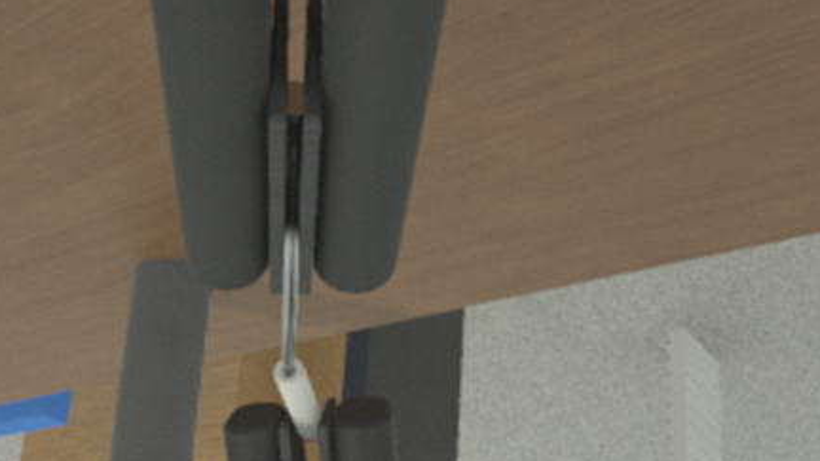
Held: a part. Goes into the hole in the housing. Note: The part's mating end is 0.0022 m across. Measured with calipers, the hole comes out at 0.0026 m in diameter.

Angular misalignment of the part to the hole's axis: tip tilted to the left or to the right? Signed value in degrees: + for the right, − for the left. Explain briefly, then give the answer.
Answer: Tip at [288, 367]
50 mm back along its center line: [292, 202]
If it were straight, that would be at [222, 204]
The difference has a component of 65.8 px to the right
At about 7.7 px/mm, that's 65.8 / 7.7 = 8.5 mm
Its back end leans asin(8.5 / 50) = 10° that way, so its tip points to the left
Answer: -10
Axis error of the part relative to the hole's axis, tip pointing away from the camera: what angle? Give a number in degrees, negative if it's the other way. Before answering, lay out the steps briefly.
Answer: Tip at [288, 367]
50 mm back along its center line: [292, 202]
If it were straight, that would be at [222, 204]
The difference has a component of 21.2 px nearer to the camera
At about 6.36 px/mm, that's 21.2 / 6.36 = 3.3 mm
Its back end leans asin(3.3 / 50) = 4° that way, so its tip points further from the camera
Answer: +4
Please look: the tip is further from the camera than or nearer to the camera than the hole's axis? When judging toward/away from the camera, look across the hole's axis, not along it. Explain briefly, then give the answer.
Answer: Tip at [288, 367], hole at [288, 370]
Gap along the axis ≈ 2.6 mm
Pushed straight in, it lands at [290, 374]
Its miss has a component of 4.3 px nearer to the camera
Scale that way ≈ 5.17 px/mm
Offset = 4.3 / 5.17 = 0.8 mm
Answer: Nearer
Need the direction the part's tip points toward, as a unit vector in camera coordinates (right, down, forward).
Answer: [0.01, 0.38, 0.92]
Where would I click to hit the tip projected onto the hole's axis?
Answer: [285, 364]
